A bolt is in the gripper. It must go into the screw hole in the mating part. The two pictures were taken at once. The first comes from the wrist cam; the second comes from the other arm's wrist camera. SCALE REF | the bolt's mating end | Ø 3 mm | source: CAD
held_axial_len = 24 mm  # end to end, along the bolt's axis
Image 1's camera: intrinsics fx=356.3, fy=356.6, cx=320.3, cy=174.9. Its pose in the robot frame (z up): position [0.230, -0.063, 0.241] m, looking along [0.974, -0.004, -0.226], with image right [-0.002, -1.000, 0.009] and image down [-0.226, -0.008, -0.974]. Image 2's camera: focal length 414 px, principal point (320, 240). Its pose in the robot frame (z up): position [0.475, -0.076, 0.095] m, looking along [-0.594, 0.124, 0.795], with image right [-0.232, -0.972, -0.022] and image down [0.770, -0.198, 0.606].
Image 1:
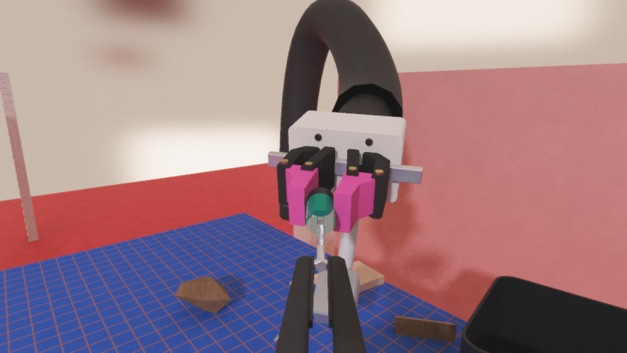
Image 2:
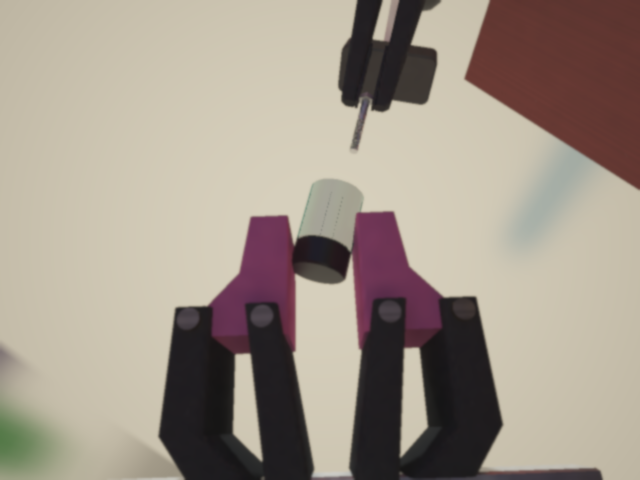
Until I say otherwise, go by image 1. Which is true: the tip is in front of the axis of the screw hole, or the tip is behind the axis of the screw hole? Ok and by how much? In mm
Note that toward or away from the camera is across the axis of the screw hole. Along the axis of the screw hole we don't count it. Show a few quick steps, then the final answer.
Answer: Image 1: tip at (320, 227), screw hole at (320, 222)
Image 2: tip at (353, 151), screw hole at (337, 194)
Let g be the gap along the axis, d the offset away from image 1's camera, and s the offset to the right in image 1
s ≈ 0.1 mm
In image 1 it looks 1.9 mm out along the axis: 0.56 g + 0.83 d = 1.9
In image 2 it looks 15.0 mm out along the axis: 0.86 g + 0.5 d + 0.06 s = 15.0
Solving: g = 26.5 mm, d = -15.6 mm
=> in front, 15.6 mm
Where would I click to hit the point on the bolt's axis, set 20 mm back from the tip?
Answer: (320, 259)
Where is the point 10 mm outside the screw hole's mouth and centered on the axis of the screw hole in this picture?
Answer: (320, 234)
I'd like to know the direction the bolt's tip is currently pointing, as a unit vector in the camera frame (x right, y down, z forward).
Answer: [0.00, -0.44, 0.90]
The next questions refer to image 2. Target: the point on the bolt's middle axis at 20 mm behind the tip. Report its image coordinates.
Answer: (364, 106)
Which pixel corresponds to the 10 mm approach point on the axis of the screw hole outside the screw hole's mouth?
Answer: (344, 164)
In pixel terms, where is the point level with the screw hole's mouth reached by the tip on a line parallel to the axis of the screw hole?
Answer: (336, 219)
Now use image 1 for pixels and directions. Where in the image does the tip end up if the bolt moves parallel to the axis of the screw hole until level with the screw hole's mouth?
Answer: (320, 196)
